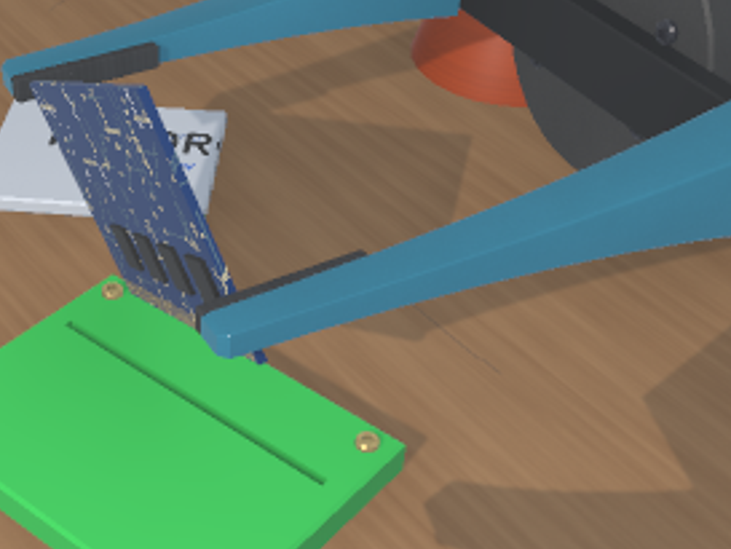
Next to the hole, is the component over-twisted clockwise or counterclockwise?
clockwise

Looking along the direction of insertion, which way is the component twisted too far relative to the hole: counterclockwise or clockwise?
clockwise

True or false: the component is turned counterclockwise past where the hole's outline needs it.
False

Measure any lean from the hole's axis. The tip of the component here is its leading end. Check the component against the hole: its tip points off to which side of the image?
Right

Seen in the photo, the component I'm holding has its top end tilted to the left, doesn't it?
Yes

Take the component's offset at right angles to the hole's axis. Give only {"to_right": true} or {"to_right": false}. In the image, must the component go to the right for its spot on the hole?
{"to_right": false}

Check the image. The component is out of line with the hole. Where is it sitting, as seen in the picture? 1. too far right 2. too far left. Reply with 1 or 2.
1

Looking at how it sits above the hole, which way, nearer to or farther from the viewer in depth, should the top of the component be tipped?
Toward the viewer

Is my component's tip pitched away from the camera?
No.

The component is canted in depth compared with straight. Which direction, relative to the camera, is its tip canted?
Toward the camera
